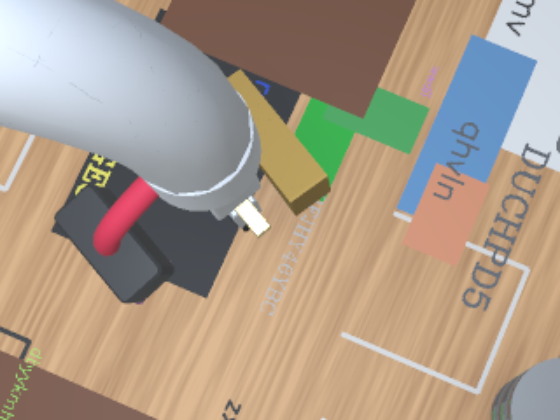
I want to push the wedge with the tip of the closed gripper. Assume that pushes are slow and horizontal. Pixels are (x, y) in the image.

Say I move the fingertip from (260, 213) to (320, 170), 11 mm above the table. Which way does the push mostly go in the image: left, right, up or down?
right

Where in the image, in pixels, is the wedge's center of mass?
(279, 154)

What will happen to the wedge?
It slides, and turns counterclockwise by about 35° (seen from above).
